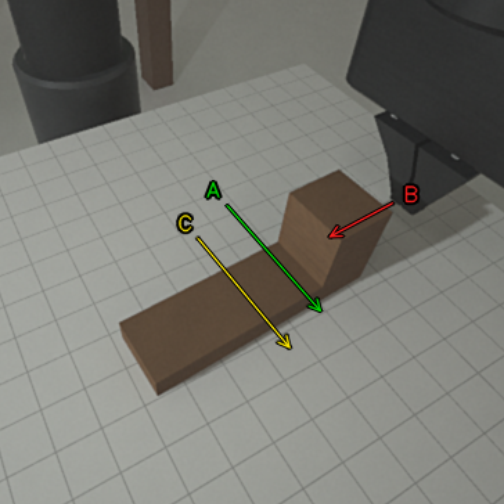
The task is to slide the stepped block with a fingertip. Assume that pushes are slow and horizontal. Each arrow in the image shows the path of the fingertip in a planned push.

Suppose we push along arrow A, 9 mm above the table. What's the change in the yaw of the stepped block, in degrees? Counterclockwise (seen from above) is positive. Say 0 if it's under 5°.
-51
